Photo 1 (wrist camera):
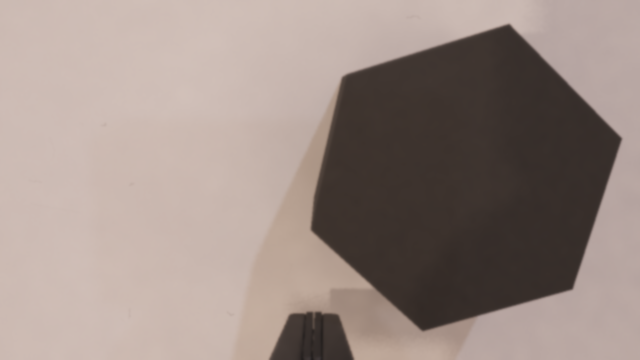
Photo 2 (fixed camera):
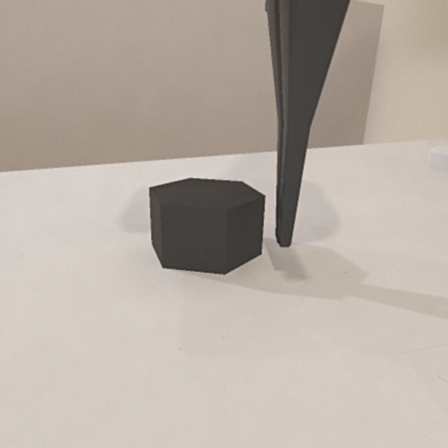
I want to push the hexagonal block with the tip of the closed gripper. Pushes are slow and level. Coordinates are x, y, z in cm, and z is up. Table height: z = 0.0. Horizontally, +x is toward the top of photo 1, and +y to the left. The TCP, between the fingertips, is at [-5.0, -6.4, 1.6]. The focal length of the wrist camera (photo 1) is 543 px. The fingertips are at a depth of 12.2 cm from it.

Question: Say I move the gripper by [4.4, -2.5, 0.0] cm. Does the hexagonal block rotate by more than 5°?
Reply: Yes

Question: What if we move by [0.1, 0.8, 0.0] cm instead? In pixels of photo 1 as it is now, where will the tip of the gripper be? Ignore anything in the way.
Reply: [280, 319]
